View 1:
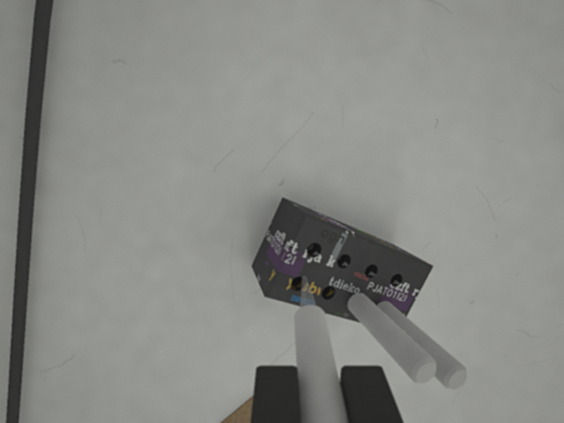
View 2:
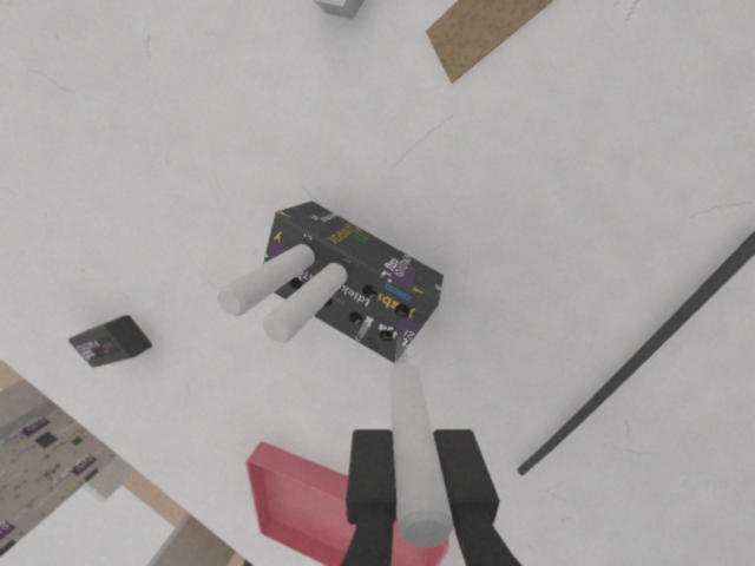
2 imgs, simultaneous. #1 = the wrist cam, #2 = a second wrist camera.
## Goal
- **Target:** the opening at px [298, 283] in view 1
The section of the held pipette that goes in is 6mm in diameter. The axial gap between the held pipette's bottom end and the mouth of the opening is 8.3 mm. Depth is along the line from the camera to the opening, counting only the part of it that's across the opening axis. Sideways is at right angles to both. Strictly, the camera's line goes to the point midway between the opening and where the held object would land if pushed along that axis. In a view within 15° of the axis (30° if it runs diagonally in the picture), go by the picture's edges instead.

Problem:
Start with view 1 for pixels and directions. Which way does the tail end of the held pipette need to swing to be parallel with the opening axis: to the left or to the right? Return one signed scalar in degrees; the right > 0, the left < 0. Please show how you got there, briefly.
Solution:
Tip at (304, 277)
30 mm back along its center line: (312, 339)
If it were straight, that would be at (343, 327)
The difference has a component of 31.9 px to the left
At about 3.67 px/mm, that's 31.9 / 3.67 = 8.7 mm
Its tail end leans asin(8.7 / 30) = 17° that way, so its tip points to the right
Answer: 17
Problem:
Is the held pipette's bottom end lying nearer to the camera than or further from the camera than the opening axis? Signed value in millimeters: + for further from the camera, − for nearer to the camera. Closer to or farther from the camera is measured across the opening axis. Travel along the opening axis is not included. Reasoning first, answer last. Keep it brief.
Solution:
View 1: tip at (304, 277), opening at (298, 283)
View 2: tip at (398, 337), opening at (402, 310)
Let g be the gap along the axis, d the offset away from view 1's camera, and s the offset to the right in view 1
s ≈ 3.5 mm
In view 1 it looks -0.6 mm out along the axis: 0.57 g + 0.82 d - 0.02 s = -0.6
In view 2 it looks 10.3 mm out along the axis: 0.55 g - 0.55 d + 0.63 s = 10.3
Solving: g = 8.3 mm, d = -6.4 mm
Answer: -6.4
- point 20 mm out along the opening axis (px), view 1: (317, 311)
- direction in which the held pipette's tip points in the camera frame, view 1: [0.00, -0.35, 0.94]
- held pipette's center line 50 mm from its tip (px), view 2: (416, 464)
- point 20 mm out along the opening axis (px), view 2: (390, 340)
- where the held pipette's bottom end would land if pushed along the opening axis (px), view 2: (403, 325)
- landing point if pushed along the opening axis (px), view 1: (296, 267)
